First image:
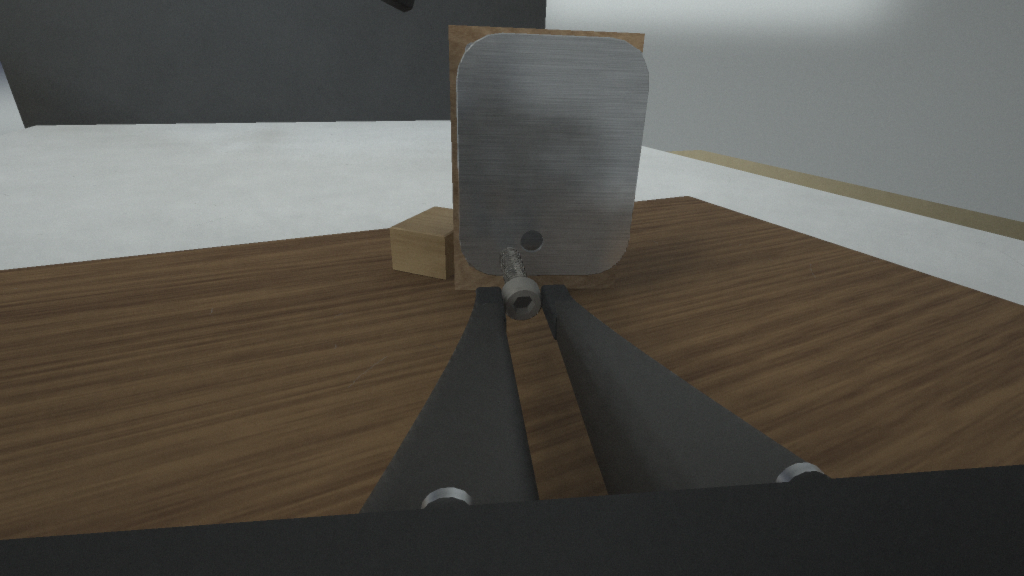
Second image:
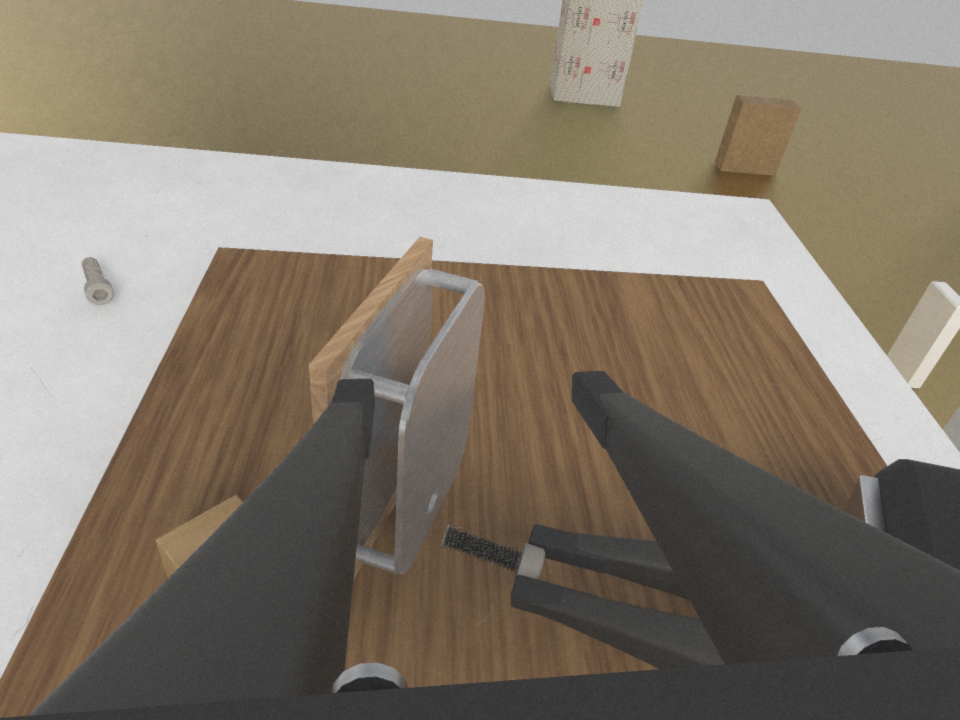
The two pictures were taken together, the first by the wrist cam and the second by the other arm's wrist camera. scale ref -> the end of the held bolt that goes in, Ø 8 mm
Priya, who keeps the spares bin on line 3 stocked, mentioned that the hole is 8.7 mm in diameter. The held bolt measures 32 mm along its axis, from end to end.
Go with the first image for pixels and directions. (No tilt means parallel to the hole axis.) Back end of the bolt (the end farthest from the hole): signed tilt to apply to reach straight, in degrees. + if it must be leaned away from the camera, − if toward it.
-7°
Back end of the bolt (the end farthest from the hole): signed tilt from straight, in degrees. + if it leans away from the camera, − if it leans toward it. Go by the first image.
7°
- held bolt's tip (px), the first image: (509, 256)
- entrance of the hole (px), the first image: (532, 241)
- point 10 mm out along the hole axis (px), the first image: (535, 251)
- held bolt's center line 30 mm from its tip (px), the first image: (522, 301)
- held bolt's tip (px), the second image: (444, 535)
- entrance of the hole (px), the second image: (432, 501)
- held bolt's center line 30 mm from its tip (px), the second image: (533, 566)
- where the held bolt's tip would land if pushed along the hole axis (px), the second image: (422, 527)
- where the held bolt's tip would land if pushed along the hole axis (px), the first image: (507, 249)
